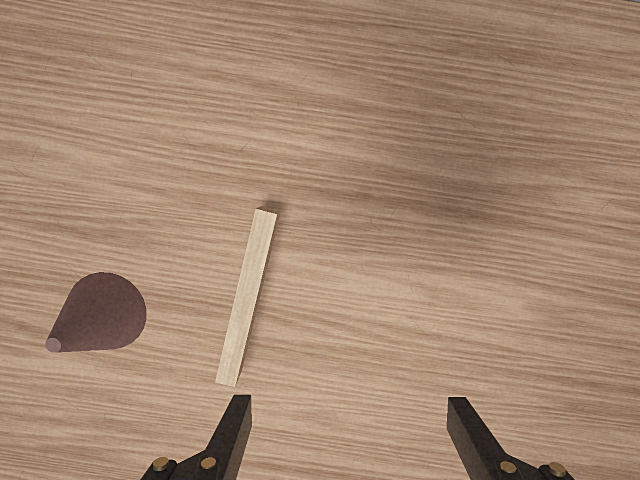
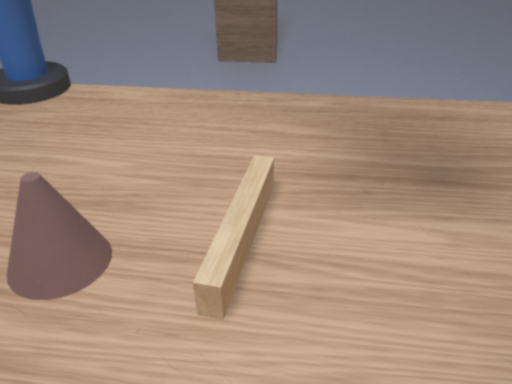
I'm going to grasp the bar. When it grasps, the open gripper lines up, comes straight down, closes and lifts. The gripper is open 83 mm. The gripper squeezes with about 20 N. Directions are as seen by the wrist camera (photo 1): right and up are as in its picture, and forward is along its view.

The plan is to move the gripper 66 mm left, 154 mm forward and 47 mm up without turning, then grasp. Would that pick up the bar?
Yes.

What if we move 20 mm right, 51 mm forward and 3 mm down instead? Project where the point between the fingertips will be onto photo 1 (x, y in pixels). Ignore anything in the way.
(378, 378)

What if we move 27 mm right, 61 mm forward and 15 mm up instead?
(387, 340)

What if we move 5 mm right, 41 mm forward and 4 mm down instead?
(353, 388)
